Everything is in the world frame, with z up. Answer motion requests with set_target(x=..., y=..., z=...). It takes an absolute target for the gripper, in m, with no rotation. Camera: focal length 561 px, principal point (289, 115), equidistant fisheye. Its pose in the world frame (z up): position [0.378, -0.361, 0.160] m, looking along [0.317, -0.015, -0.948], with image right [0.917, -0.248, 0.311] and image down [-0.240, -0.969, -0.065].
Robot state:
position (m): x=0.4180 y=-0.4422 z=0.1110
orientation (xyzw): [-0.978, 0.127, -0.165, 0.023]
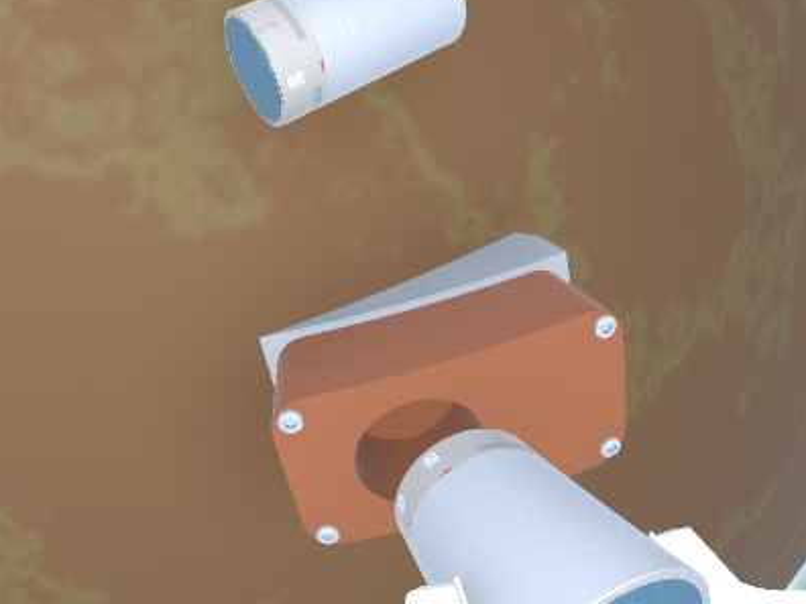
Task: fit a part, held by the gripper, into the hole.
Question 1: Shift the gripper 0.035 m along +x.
set_target(x=0.4530, y=-0.4422, z=0.1110)
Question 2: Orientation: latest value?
[-0.978, 0.127, -0.165, 0.023]
